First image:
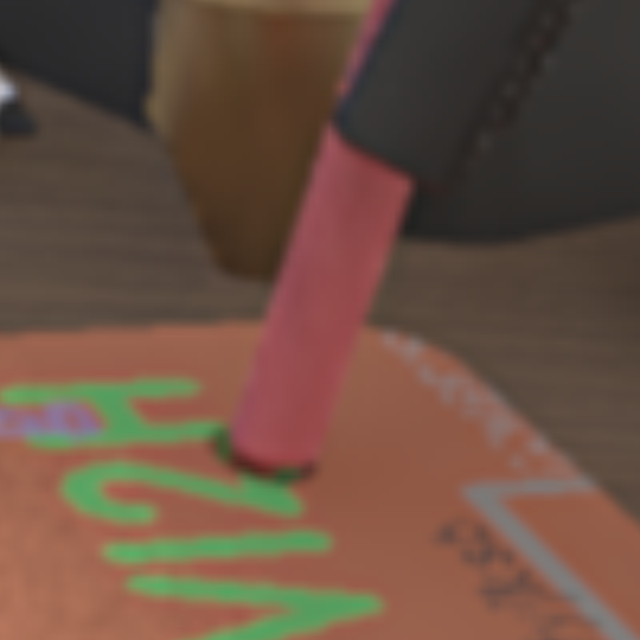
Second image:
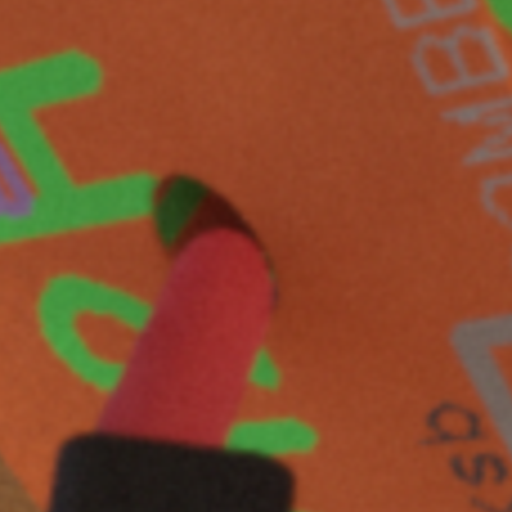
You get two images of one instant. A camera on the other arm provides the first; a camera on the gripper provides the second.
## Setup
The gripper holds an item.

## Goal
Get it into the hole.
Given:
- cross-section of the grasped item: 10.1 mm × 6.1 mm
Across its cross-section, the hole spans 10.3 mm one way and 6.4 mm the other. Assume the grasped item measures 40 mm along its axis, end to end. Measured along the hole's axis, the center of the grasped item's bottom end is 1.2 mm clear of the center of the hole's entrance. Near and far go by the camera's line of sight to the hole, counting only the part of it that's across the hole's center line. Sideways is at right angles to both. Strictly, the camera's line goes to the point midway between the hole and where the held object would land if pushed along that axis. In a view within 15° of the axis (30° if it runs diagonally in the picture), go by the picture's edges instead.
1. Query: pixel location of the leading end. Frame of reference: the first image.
[271, 452]

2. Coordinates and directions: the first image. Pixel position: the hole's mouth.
[261, 453]

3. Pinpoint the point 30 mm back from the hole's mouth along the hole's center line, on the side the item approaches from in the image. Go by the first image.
[304, 30]

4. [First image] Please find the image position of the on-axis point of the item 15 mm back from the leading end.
[340, 245]

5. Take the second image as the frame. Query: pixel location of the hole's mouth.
[211, 250]

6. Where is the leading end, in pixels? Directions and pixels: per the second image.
[219, 300]

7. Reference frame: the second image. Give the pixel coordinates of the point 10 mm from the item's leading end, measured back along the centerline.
[177, 400]

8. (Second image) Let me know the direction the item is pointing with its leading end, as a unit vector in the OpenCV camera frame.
[0.13, -0.36, 0.92]

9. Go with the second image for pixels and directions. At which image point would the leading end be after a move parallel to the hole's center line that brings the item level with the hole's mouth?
[227, 287]

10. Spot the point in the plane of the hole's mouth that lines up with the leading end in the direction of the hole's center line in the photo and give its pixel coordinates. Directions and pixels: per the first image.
[269, 468]

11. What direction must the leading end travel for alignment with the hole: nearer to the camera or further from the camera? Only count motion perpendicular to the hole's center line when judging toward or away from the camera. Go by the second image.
nearer

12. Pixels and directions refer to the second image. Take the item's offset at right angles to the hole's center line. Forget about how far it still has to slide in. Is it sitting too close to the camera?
No

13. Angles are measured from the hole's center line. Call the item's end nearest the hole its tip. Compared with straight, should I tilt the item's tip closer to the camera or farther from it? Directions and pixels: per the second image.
Closer to the camera.

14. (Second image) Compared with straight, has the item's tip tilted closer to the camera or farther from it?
Farther from the camera.

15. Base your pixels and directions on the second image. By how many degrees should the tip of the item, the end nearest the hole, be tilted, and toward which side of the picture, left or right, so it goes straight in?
5° to the right

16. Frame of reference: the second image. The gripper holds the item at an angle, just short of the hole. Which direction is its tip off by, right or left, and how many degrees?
Left, 5 degrees

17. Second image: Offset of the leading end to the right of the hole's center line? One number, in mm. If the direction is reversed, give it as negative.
1.9

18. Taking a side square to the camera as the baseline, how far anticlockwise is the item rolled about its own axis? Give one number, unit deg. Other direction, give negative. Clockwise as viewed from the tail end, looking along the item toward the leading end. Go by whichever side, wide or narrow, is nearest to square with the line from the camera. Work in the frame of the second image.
9

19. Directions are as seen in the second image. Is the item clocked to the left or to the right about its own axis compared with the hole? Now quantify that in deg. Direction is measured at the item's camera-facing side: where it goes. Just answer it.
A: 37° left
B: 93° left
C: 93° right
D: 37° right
D

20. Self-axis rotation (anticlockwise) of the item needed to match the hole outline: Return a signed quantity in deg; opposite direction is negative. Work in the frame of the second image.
37

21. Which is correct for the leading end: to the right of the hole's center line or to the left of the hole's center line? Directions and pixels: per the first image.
right
